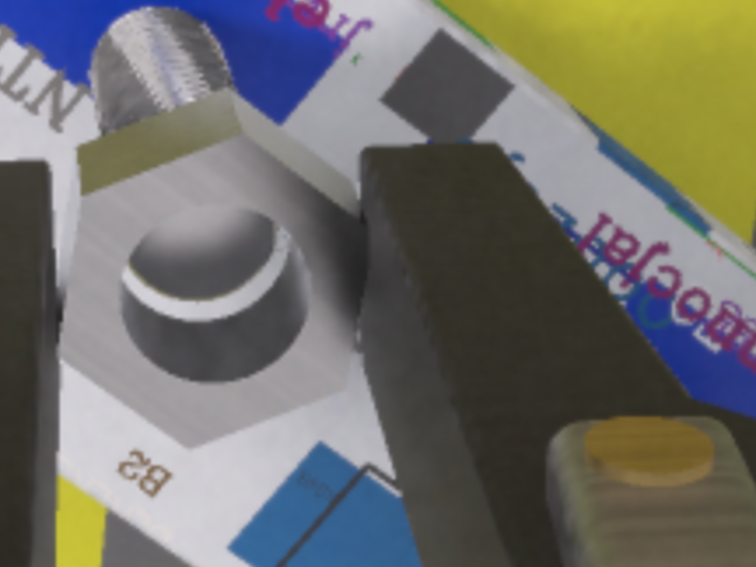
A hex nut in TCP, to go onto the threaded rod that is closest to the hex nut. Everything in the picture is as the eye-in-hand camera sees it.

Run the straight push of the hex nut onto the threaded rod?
Yes. It's lined up and straight, so push it straight on.
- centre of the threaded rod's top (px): (198, 227)
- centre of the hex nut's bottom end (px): (200, 237)
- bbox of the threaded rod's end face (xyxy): [116, 149, 279, 303]
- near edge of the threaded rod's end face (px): (178, 152)
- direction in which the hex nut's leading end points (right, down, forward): [-0.07, -0.24, 0.97]
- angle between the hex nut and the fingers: 2°
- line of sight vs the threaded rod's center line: 22°
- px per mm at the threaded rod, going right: 17.1
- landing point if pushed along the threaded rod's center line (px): (198, 226)
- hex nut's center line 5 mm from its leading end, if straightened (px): (209, 270)
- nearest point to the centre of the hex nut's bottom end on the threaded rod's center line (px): (201, 237)
